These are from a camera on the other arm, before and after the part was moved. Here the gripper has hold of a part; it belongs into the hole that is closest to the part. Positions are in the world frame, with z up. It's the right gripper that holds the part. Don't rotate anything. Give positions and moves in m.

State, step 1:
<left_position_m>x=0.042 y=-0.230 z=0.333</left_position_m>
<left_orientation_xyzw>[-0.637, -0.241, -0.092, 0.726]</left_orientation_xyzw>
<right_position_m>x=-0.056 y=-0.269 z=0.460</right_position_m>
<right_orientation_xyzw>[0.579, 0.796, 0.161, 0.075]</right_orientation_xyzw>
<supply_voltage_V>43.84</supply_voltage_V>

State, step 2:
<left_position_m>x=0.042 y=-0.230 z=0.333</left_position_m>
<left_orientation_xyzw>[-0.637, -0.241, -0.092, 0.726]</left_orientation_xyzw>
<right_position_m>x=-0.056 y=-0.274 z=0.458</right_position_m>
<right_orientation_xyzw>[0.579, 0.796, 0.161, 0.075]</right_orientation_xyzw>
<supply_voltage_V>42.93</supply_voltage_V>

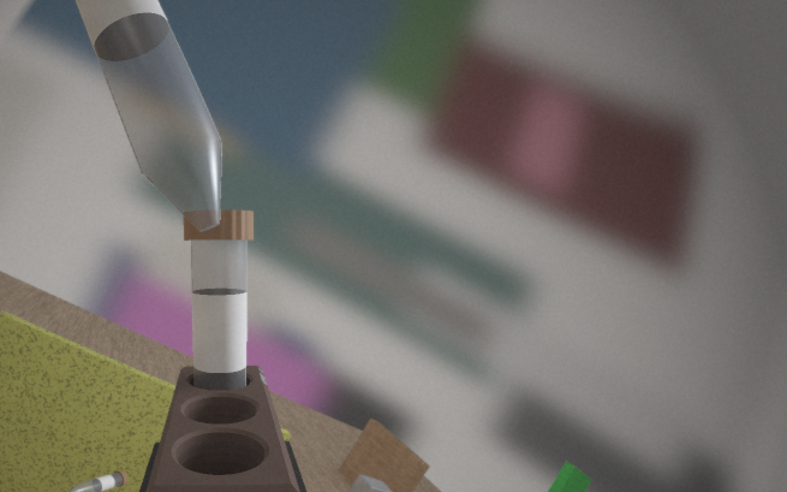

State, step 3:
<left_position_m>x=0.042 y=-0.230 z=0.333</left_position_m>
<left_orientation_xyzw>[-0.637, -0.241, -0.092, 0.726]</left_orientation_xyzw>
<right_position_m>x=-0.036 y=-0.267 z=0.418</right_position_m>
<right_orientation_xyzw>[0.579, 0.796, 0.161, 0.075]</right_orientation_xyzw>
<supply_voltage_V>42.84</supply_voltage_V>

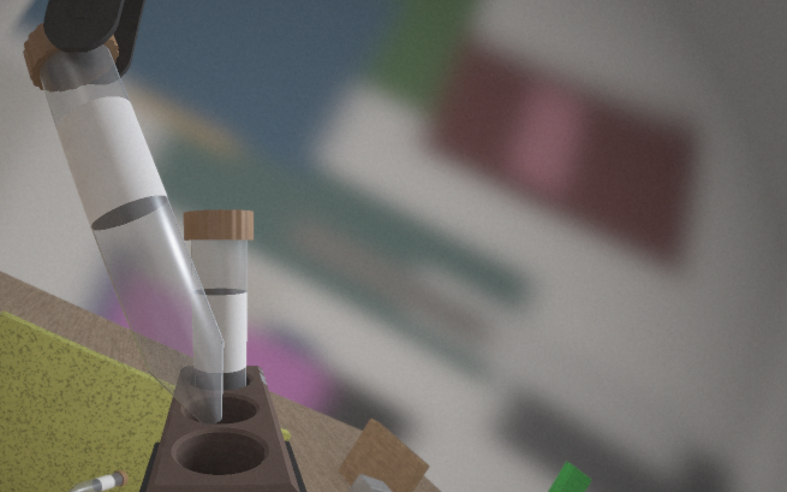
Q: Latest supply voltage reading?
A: 42.84 V
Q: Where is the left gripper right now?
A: x=0.042 y=-0.230 z=0.333
